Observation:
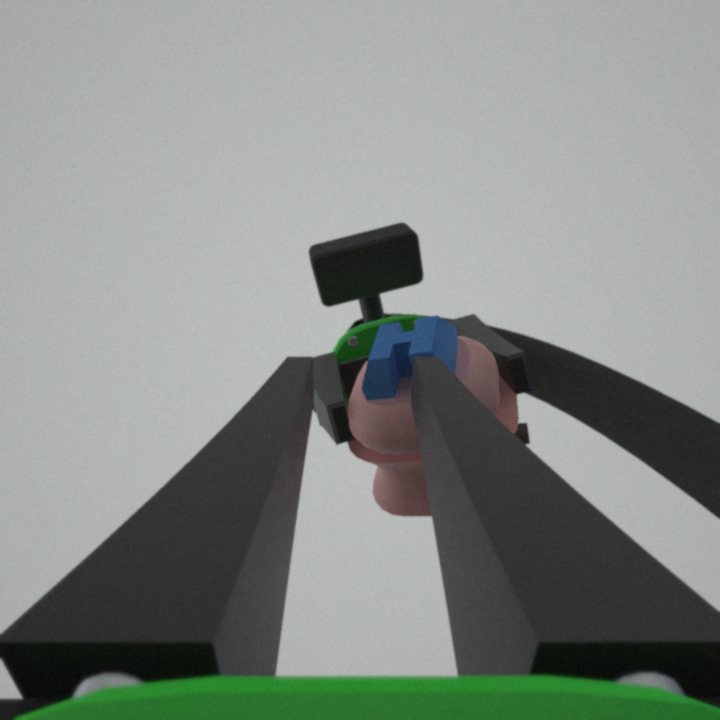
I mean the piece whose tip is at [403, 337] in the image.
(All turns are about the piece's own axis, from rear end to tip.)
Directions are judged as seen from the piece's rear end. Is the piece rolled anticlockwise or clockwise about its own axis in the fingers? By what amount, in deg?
24° anticlockwise
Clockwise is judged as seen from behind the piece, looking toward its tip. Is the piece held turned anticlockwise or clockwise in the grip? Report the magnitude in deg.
24° anticlockwise
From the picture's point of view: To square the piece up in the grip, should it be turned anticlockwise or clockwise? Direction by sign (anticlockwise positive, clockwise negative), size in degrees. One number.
+24
